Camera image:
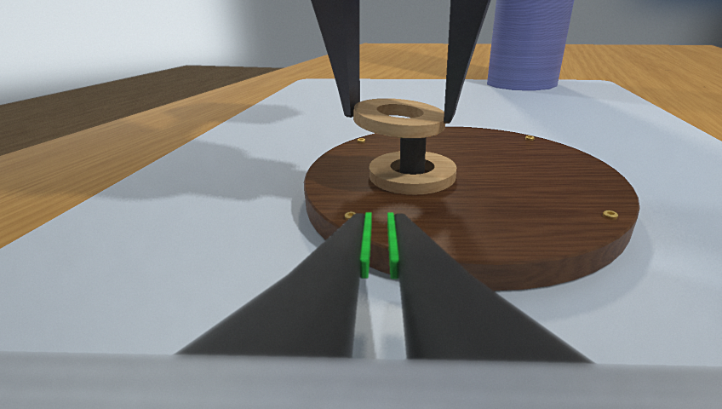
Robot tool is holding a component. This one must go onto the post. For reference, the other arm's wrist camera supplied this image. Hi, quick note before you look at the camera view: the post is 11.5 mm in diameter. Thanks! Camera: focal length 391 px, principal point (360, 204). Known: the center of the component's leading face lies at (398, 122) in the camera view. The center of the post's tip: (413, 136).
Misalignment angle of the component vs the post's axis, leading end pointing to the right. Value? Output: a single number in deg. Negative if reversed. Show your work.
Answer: Leading end at (398, 122)
10 mm back along its center line: (401, 99)
If it were straight, that would be at (399, 99)
The difference has a component of 2.4 px to the right
At about 2.36 px/mm, that's 2.4 / 2.36 = 1.0 mm
Its tail end leans asin(1.0 / 10) = 6° that way, so its leading end points to the left
=> -6

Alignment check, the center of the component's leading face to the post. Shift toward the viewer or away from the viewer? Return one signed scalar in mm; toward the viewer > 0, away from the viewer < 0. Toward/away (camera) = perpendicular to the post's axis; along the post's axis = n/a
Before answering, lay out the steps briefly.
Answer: Leading end at (398, 122), post at (413, 136)
Gap along the axis ≈ 6.7 mm
Pushed straight on, it lands at (398, 137)
Its miss has a component of 0.7 px toward the viewer
Scale that way ≈ 0.71 px/mm
Offset = 0.7 / 0.71 = 1.0 mm
=> -1.0
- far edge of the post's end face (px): (413, 132)
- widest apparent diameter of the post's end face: 26 px
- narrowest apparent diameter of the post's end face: 8 px
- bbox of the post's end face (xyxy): [400, 132, 426, 140]
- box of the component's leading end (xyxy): [353, 109, 444, 138]
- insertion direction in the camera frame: [0.03, 0.88, 0.47]
